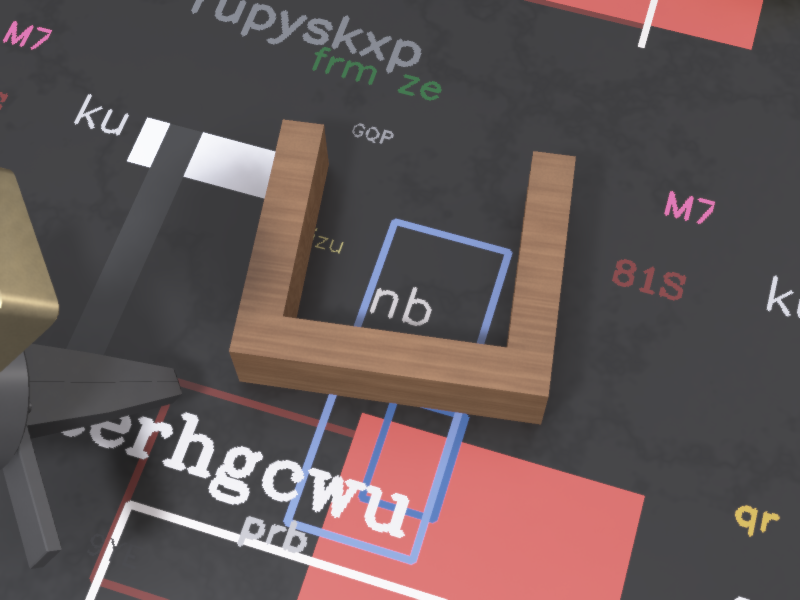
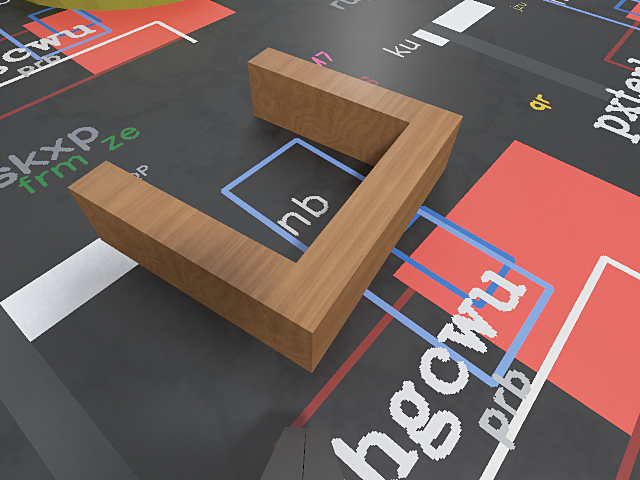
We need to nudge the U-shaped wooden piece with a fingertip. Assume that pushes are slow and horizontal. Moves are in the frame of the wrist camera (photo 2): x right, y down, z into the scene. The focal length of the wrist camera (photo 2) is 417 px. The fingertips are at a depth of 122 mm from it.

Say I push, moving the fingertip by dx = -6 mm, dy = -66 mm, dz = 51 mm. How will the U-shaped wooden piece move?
It slides along with almost no turn.

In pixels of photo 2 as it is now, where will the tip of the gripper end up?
[295, 221]
